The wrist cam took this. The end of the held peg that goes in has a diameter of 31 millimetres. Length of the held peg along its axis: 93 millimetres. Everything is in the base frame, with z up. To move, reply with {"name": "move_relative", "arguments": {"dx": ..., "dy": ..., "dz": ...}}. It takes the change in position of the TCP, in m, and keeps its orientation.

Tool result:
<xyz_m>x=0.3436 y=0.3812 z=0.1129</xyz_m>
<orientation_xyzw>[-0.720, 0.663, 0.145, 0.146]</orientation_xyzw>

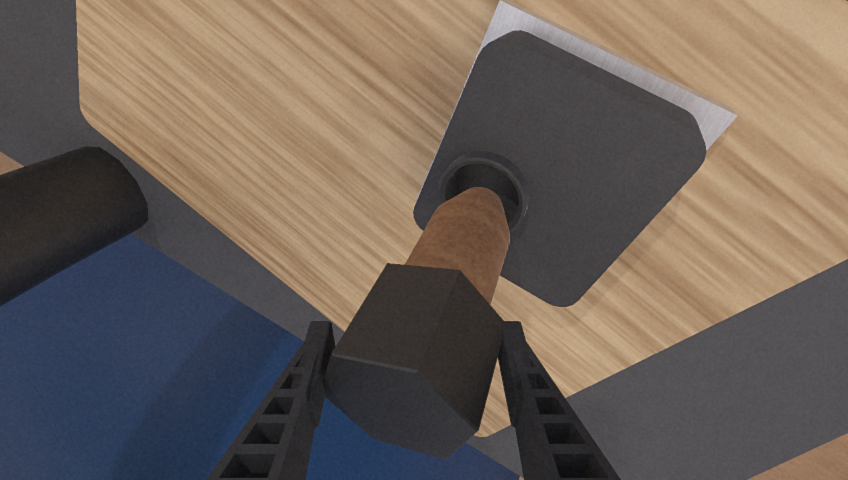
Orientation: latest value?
[-0.720, 0.663, 0.145, 0.146]

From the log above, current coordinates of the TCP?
x=0.3436 y=0.3812 z=0.1129
